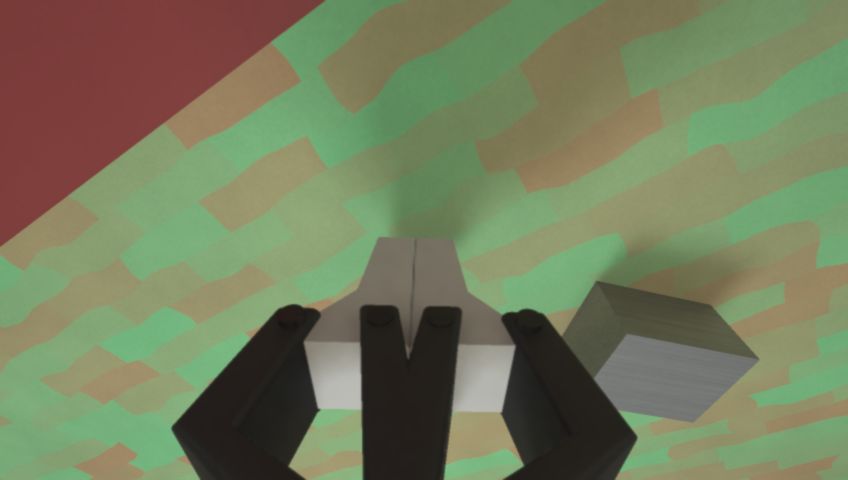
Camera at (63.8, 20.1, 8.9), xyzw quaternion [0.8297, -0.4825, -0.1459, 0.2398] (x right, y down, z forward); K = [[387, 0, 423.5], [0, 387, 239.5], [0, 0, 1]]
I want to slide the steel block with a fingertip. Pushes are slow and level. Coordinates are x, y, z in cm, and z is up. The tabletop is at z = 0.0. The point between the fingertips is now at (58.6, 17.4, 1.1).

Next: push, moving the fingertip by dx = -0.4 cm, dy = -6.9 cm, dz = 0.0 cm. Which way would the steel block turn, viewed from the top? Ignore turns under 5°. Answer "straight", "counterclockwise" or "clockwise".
counterclockwise
